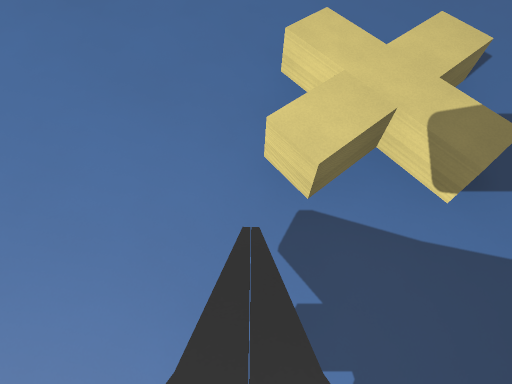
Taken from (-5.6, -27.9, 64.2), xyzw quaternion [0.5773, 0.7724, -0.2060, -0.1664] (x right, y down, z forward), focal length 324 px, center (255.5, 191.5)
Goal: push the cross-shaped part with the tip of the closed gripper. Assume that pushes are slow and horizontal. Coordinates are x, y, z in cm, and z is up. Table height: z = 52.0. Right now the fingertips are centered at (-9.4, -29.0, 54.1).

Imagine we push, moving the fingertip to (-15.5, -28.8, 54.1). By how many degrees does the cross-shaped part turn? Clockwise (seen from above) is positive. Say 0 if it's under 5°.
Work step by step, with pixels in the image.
The push goes from (250, 244) to (295, 116).
In the image, it goes mostly up.
The center of mass is at (381, 95). Projected to the push's height, it's at (387, 82).
The push's line passes left of the center of mass.
Pushing up, left of the center of mass, turns it clockwise.
Answer: 10

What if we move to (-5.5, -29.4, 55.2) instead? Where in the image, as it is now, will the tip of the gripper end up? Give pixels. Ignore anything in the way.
(187, 371)

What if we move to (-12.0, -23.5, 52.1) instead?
(400, 242)
